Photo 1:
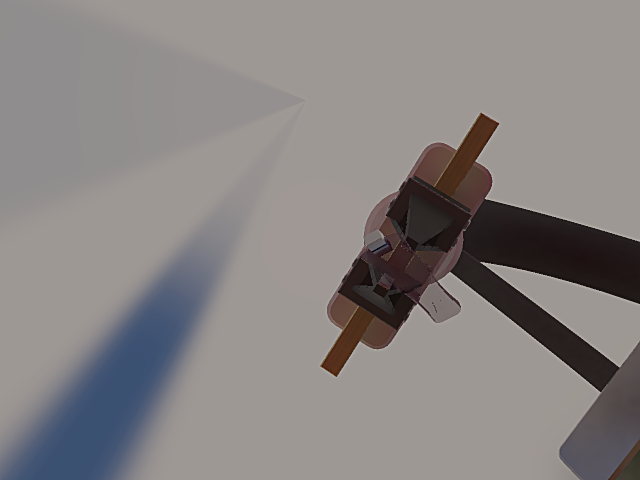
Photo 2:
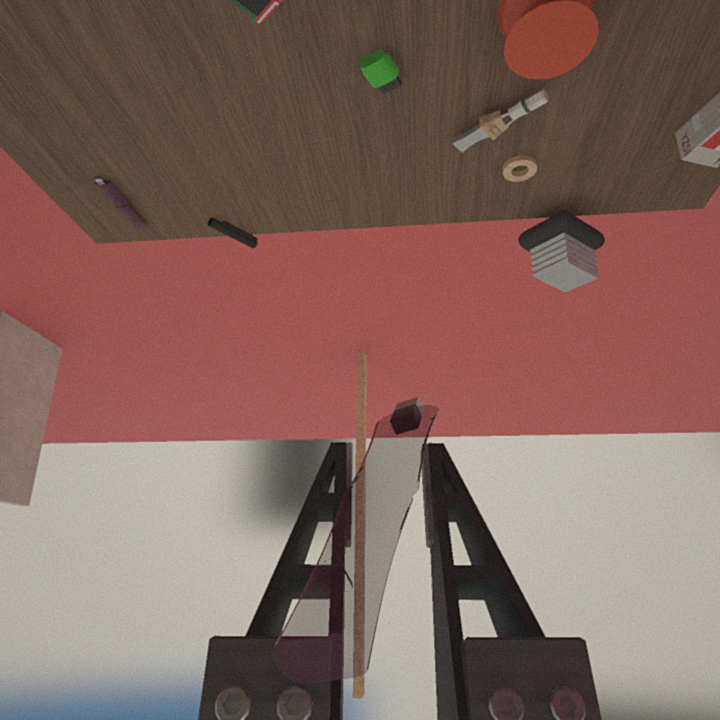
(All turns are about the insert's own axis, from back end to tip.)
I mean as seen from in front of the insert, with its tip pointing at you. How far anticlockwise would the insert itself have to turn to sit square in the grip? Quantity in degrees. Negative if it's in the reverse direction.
+26

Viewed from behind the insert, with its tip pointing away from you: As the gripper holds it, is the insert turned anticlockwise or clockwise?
anticlockwise

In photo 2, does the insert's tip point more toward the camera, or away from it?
away

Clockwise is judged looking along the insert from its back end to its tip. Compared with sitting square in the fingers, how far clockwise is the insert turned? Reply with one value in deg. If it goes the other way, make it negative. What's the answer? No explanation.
-26

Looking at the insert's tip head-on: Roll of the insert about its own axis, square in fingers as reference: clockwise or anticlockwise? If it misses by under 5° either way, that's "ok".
clockwise
